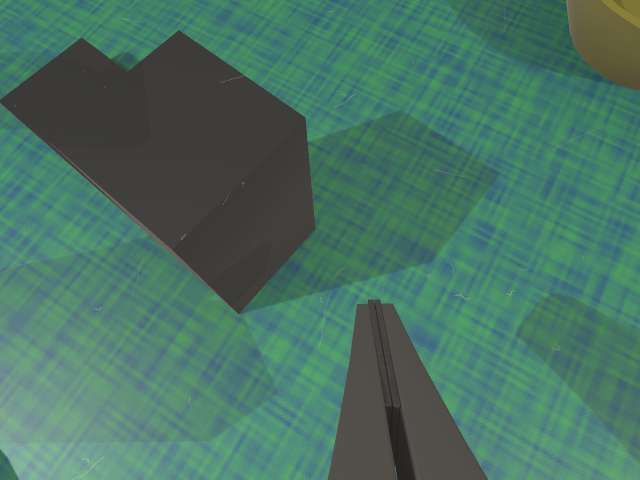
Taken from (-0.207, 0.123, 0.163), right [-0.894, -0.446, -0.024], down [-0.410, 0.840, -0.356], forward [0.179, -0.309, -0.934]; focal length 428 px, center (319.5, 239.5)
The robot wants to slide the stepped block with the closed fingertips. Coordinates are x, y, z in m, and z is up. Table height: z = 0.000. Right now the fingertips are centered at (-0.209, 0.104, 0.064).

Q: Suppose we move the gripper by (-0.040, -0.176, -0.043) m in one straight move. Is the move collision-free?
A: No.

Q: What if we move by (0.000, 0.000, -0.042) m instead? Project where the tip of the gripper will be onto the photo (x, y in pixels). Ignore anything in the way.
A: (360, 348)

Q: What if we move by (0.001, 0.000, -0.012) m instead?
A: (365, 333)

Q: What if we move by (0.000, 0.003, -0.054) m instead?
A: (355, 360)

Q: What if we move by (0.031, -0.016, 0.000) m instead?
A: (285, 214)

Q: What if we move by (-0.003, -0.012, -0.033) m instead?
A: (388, 315)

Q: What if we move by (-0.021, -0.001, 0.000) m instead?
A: (463, 364)

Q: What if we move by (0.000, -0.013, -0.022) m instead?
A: (385, 297)
